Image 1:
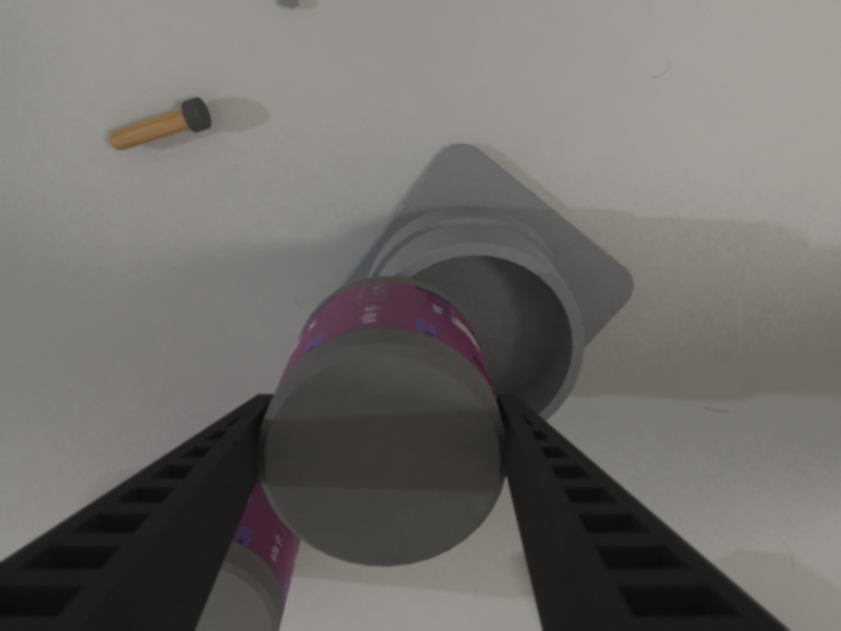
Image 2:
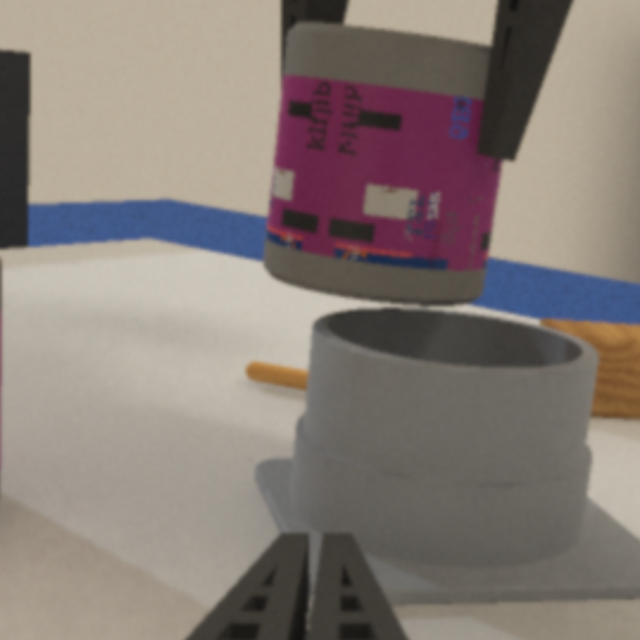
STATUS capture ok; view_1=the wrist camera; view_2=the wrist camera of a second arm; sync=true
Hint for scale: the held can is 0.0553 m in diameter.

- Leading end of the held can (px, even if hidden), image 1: x=389, y=363
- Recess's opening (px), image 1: x=473, y=351
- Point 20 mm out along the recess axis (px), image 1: x=478, y=379
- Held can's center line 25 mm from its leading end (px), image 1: x=386, y=398
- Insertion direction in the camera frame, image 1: [0.00, -0.34, 0.94]
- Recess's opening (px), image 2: x=454, y=336
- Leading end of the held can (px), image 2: x=371, y=286
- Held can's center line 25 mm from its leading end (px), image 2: x=384, y=185
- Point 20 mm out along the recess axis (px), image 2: x=464, y=253
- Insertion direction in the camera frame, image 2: [-0.09, 0.96, 0.26]
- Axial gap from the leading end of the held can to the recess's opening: 7.8 mm
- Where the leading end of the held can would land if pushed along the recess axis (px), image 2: x=369, y=316
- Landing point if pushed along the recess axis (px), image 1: x=390, y=353
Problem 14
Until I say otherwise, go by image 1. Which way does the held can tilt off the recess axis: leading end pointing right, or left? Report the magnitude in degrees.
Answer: 1 degree left
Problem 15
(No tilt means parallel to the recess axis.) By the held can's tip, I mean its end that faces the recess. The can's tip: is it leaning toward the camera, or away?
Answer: away
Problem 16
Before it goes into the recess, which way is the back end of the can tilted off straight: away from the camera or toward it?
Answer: The back end is tilted 2° toward the camera.
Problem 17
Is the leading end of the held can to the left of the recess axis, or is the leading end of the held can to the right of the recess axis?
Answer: Left
